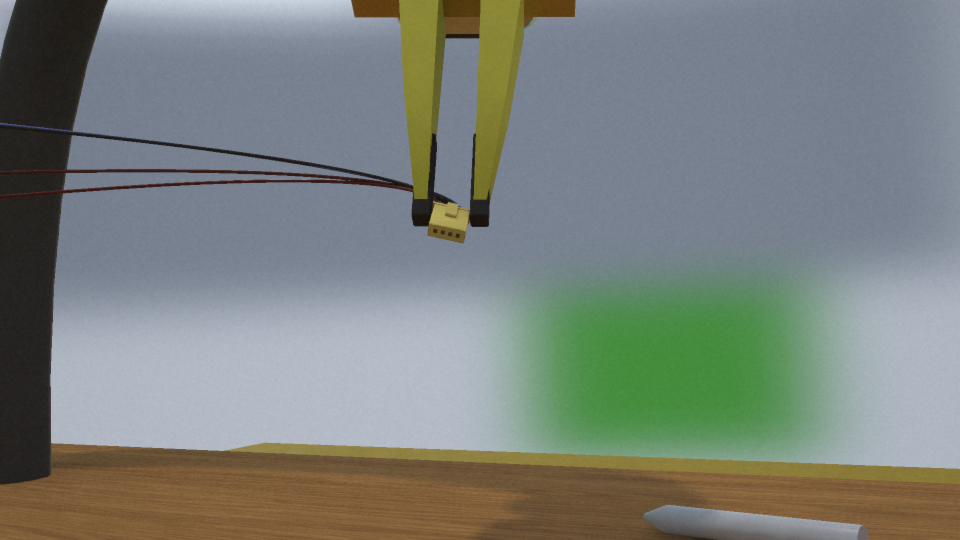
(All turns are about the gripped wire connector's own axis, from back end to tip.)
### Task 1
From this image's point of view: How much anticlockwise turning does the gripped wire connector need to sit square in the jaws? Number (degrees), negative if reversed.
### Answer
+13
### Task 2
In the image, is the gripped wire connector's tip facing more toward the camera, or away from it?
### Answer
toward
